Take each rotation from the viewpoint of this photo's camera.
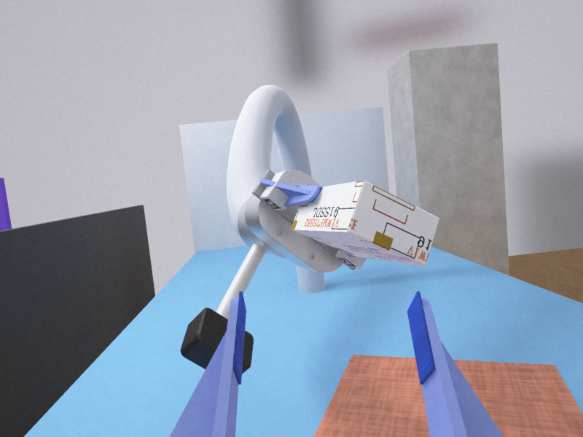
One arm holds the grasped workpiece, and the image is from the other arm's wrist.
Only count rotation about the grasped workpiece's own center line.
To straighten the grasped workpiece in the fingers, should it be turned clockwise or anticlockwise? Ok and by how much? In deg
clockwise, 14°
